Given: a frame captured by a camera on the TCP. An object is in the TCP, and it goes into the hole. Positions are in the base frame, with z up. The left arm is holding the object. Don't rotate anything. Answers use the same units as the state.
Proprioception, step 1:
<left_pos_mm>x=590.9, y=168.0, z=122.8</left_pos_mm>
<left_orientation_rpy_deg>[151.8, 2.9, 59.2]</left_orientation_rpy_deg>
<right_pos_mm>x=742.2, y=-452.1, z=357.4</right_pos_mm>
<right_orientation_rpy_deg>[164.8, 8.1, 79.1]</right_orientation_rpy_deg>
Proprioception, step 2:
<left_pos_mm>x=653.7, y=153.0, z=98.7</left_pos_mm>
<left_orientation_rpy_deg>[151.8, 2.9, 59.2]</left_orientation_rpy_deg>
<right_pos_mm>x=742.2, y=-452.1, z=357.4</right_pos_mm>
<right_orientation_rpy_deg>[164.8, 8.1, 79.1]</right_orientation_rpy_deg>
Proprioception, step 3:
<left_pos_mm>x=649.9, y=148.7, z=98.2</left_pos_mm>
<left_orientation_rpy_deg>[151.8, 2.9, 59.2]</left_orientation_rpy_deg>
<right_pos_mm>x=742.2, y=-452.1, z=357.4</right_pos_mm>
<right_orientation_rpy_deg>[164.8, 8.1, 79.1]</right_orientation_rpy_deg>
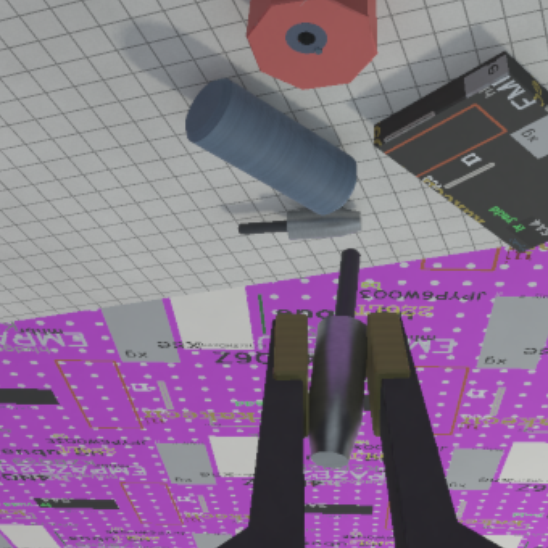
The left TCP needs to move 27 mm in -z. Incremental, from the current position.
x=0.0, y=0.0, z=-27.0
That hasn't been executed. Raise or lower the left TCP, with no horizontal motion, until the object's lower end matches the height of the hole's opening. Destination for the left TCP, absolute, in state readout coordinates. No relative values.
x=649.9, y=148.7, z=41.3
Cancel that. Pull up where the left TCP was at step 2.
x=653.7, y=153.0, z=98.7
